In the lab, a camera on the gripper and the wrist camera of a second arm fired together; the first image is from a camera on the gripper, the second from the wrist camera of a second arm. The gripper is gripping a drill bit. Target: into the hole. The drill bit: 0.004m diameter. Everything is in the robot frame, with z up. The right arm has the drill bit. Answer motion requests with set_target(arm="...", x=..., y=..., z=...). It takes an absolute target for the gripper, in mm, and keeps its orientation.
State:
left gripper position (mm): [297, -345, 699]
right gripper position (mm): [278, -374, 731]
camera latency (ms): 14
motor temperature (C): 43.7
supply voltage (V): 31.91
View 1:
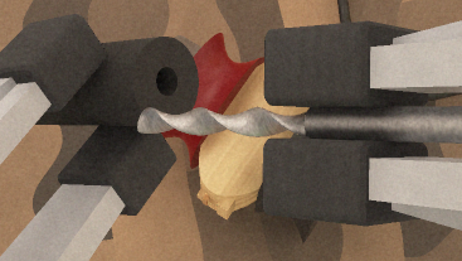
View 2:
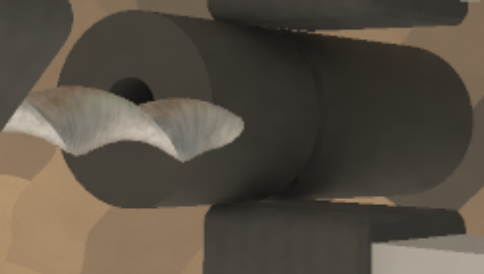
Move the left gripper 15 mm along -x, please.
set_target(arm="left", x=282, y=-345, z=699)
